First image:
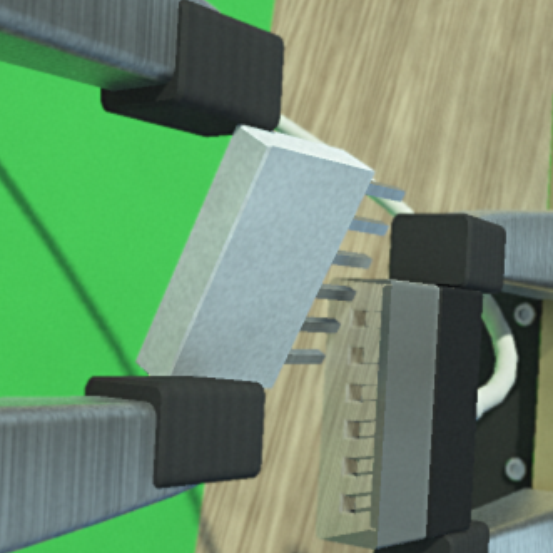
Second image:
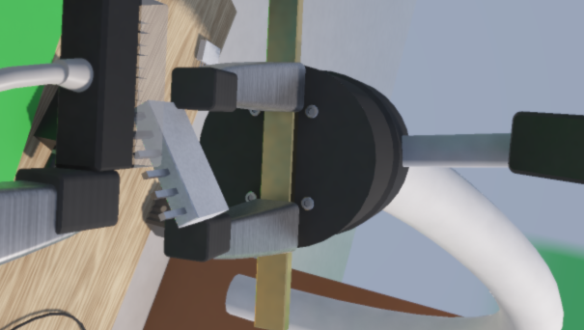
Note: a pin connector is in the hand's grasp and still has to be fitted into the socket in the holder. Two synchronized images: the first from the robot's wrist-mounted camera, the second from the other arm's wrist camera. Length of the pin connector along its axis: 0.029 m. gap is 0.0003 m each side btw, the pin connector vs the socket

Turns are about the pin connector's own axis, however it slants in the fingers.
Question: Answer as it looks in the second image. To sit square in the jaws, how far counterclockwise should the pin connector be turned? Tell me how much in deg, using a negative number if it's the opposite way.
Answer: -29
